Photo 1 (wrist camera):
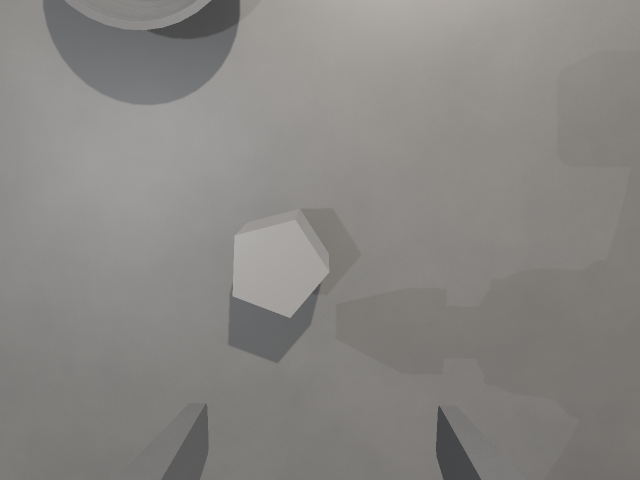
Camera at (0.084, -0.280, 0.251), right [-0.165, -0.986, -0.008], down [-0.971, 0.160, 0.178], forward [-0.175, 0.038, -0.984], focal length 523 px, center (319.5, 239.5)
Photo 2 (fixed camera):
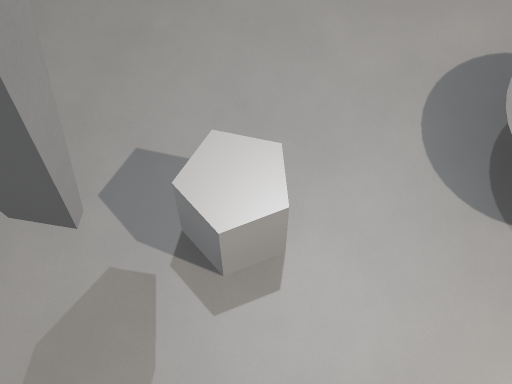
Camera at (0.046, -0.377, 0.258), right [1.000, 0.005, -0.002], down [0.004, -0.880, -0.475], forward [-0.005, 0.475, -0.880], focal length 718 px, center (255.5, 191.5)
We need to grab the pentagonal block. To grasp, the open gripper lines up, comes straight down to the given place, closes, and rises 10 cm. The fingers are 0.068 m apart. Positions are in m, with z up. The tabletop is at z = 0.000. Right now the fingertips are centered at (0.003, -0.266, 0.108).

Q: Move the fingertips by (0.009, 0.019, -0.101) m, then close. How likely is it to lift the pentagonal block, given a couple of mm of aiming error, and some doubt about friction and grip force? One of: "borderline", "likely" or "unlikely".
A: unlikely

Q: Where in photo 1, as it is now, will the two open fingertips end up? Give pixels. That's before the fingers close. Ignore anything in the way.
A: (211, 304) and (351, 305)

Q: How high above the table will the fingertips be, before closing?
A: 0.007 m

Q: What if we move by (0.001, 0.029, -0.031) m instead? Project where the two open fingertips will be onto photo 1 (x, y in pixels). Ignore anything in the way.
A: (147, 389) and (338, 391)

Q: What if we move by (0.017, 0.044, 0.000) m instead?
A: (50, 394) and (280, 396)

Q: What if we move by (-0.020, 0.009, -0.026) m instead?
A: (210, 442) and (402, 444)
